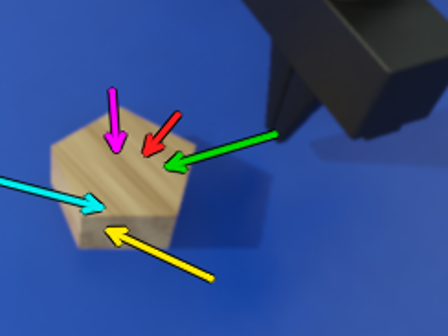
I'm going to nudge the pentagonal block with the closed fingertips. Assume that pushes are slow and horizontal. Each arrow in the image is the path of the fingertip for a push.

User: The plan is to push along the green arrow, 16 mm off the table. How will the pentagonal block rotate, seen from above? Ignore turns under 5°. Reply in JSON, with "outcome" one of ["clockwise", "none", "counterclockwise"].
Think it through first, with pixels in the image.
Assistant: The push goes from (275, 134) to (168, 166).
In the image, it goes mostly left.
The center of mass is at (122, 182).
The push's line passes through the center of mass.
Pushing left, through the center of mass, slides it with almost no turn.
Answer: {"outcome": "none"}
